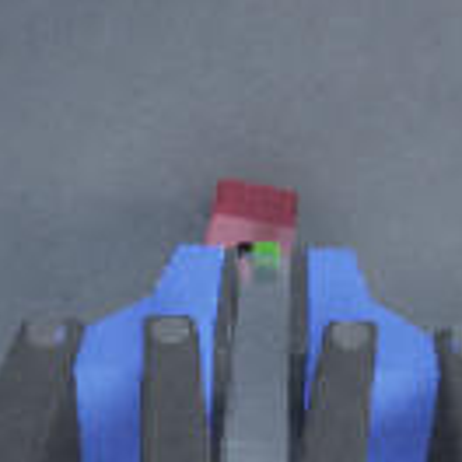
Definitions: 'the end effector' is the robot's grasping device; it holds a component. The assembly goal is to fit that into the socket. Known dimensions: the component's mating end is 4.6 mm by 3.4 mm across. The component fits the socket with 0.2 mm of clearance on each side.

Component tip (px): (266, 245)
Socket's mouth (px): (247, 251)
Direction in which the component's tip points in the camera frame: [-0.04, -0.33, 0.94]
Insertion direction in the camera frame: [-0.01, -0.51, 0.86]
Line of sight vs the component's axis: 28 degrees
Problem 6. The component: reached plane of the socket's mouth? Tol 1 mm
Yes
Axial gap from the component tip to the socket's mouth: 0.8 mm
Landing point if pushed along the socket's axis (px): (267, 242)
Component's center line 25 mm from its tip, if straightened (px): (259, 353)
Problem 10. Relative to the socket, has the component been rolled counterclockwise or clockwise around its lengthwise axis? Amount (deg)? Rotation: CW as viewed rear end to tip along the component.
Hard to tell from this view: probably between 5 degrees clockwise and 35 degrees counterclockwise. A closer look or another angle would help.
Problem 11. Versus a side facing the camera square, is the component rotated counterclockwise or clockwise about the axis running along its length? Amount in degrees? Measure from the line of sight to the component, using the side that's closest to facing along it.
Unclear from this view: somewhere between 23 degrees clockwise and 18 degrees counterclockwise. A closer look or another angle would help.
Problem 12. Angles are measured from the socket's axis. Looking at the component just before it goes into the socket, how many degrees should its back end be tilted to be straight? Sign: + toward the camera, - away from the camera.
-12°
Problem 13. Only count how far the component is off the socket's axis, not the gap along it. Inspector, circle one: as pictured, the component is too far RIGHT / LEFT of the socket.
Right
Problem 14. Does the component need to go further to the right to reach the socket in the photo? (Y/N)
N
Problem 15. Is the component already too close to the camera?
Yes
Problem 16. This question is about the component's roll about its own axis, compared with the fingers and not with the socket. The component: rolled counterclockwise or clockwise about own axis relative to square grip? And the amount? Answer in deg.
Hard to tell from this view: probably between 31 degrees clockwise and 9 degrees counterclockwise. A closer look or another angle would help.
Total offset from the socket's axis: 3.9 mm
